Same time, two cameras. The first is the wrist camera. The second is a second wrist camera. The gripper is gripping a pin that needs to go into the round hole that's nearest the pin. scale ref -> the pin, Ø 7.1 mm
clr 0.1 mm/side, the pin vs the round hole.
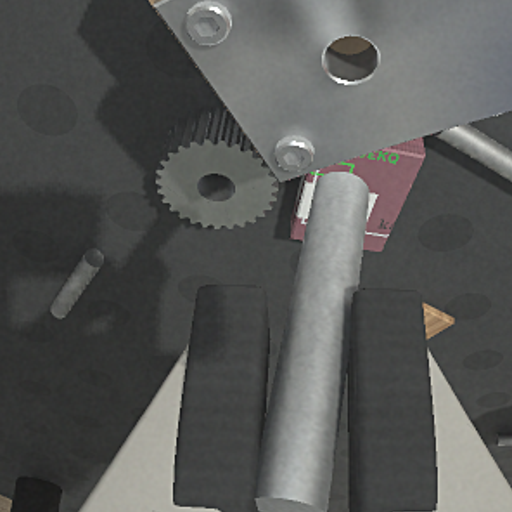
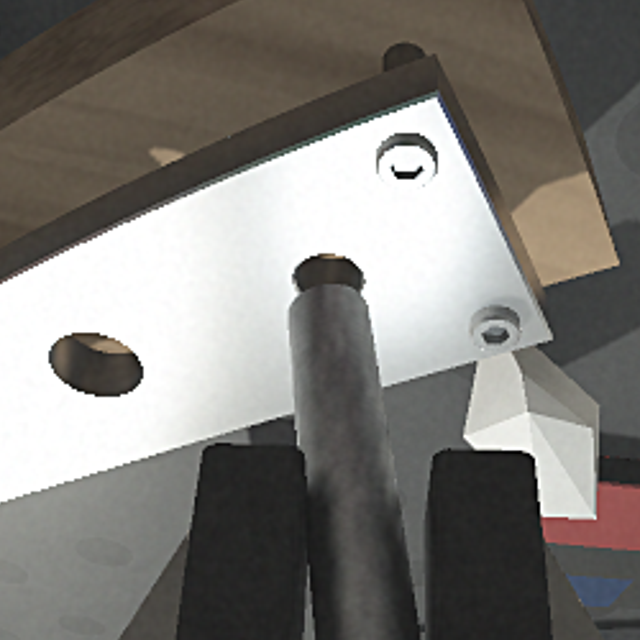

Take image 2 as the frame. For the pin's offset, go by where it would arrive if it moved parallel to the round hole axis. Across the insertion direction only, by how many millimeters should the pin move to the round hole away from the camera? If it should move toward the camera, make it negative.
+10 mm
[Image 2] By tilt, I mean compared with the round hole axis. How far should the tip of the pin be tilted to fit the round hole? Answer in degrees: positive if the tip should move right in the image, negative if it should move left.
+7.7°
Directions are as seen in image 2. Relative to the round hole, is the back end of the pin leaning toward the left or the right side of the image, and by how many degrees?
Toward the right side, 7.7 degrees
